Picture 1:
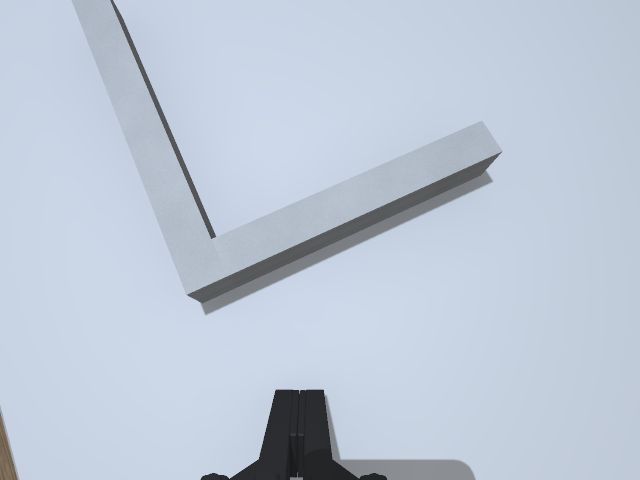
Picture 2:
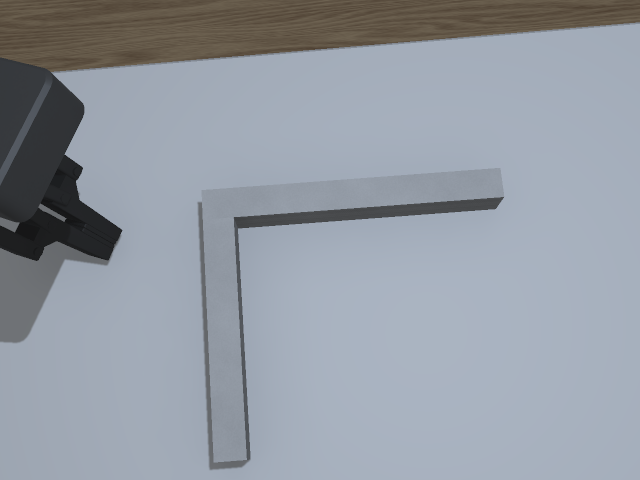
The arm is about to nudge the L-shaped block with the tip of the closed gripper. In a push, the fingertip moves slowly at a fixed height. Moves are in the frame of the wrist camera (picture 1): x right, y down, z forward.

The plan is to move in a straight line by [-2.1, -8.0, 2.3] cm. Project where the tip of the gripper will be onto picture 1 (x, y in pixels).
[254, 208]

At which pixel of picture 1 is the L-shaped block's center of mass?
[238, 162]

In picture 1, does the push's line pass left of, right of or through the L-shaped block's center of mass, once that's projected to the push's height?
Through it

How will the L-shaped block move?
It slides along with almost no turn.

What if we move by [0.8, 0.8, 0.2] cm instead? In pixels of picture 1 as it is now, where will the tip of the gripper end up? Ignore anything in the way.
[321, 428]
